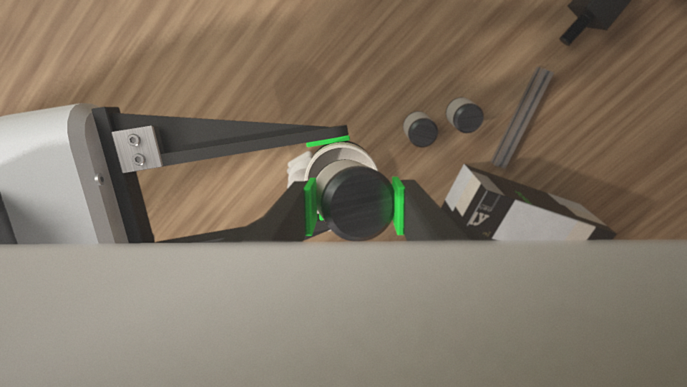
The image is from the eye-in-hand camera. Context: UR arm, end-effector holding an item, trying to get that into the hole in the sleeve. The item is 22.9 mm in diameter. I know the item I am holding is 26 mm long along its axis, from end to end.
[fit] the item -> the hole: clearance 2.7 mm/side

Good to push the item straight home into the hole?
Not yet. Swing the item's back end 11° to the left, pivoting on its leading end. Then slide it straight in.

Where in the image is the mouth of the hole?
[342, 182]

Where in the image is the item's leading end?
[343, 190]

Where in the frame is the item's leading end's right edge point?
[368, 189]

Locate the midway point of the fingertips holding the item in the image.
[354, 198]

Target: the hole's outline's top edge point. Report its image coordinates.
[342, 147]

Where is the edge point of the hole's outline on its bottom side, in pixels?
[342, 216]

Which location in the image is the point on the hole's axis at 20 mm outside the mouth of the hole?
[343, 192]

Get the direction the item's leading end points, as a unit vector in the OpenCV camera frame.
[-0.21, -0.18, 0.96]

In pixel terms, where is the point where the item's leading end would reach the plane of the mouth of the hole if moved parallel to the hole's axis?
[342, 180]

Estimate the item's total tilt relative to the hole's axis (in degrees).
11°
